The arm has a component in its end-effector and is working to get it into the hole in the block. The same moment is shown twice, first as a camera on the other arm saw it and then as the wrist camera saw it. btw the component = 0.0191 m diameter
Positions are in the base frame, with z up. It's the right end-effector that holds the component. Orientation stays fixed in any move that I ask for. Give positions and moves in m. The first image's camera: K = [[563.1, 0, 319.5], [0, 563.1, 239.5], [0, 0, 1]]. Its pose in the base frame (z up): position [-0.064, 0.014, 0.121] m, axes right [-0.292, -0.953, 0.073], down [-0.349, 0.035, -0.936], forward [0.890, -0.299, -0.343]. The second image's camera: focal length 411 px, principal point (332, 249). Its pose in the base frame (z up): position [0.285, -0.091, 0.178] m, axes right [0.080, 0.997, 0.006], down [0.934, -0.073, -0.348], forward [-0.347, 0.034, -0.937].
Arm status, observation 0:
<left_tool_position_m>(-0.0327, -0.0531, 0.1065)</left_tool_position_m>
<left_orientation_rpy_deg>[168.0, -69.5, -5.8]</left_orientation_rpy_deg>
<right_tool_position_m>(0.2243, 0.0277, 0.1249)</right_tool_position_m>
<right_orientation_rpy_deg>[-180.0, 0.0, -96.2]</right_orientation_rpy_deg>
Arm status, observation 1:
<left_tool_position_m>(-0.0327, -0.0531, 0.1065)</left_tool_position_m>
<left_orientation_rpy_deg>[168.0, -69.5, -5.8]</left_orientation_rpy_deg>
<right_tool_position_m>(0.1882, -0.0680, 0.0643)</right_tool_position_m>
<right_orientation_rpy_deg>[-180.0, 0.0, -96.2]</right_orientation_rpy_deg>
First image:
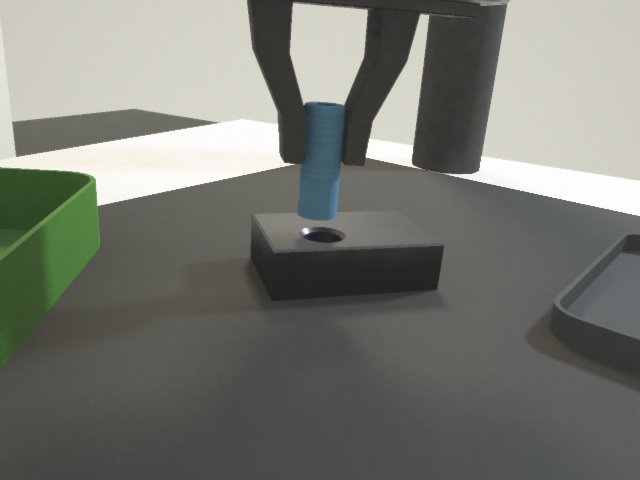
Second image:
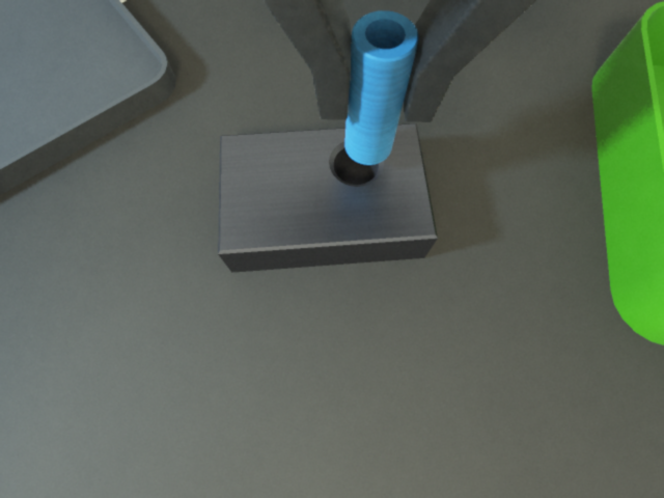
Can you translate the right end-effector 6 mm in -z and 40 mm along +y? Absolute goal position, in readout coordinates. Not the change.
(0.1882, -0.0280, 0.0583)

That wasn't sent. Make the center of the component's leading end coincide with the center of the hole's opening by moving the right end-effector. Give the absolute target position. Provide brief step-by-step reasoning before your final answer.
Now at (0.1882, -0.0680, 0.0643)
Move by (0.0011, -0.0043, -0.0111)
x: 0.1882 + 0.0011 = 0.1893
y: -0.0680 - 0.0043 = -0.0723
z: 0.0643 - 0.0111 = 0.0532
So: (0.1893, -0.0723, 0.0532)
